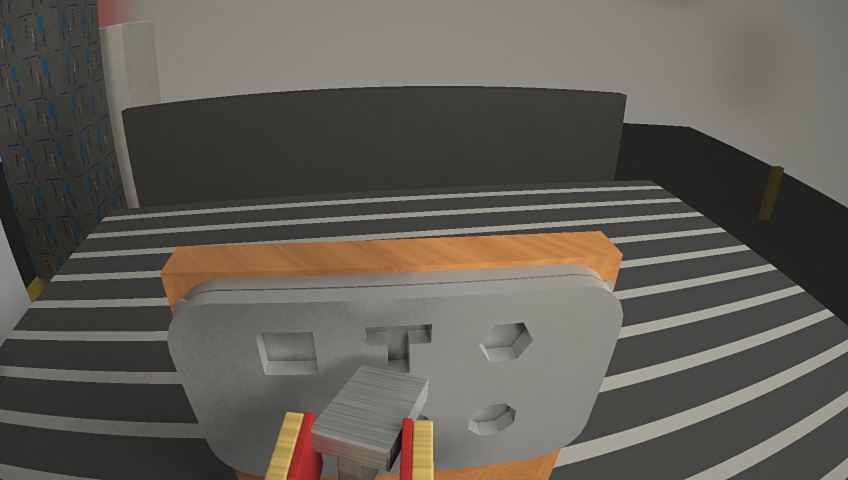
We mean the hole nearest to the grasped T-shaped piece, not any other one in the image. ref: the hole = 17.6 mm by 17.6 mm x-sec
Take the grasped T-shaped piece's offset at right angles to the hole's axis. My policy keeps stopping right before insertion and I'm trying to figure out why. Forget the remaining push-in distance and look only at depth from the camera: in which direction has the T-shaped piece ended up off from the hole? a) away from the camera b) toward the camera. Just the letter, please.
a
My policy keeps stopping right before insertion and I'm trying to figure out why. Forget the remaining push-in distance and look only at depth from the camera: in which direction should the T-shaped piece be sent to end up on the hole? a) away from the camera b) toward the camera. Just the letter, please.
b
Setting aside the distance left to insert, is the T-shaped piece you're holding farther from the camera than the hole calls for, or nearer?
Farther
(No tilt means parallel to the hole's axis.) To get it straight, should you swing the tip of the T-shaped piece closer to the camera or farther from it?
closer
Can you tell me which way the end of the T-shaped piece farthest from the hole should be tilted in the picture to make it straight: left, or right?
Right
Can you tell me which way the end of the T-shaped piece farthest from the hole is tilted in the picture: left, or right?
Left
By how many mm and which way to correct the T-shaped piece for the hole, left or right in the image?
2.5 mm right
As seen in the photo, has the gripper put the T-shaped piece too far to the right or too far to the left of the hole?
It has put it too far to the left.
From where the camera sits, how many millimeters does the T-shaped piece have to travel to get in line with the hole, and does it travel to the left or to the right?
2.5 mm, to the right
